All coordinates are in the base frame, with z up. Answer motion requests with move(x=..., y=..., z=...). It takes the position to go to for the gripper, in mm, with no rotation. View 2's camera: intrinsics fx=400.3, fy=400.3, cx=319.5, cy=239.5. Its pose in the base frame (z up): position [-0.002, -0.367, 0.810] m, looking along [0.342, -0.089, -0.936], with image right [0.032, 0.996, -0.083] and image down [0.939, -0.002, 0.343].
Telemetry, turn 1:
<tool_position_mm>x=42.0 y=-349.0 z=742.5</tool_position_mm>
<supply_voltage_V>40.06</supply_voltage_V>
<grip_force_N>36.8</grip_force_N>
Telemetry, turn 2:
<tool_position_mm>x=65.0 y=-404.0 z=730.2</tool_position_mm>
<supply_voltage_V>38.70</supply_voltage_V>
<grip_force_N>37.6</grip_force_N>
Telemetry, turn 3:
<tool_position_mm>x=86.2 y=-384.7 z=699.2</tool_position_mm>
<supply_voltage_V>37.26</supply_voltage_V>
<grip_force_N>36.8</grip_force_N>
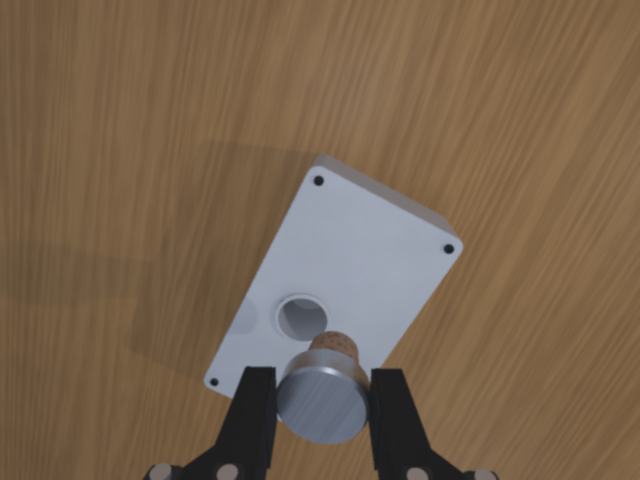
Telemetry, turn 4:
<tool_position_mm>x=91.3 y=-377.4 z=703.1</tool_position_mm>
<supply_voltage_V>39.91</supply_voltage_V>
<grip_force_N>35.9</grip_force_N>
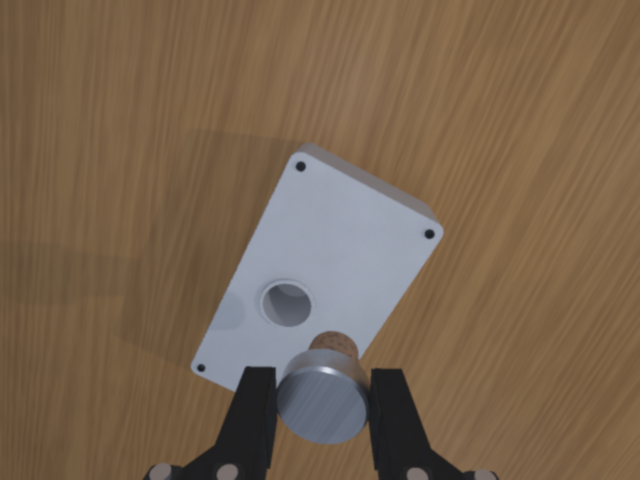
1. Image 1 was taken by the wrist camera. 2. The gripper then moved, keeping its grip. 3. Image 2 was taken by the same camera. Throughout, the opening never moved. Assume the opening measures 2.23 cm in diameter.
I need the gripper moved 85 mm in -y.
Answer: move(x=91.3, y=-462.4, z=703.1)

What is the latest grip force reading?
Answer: 35.9 N
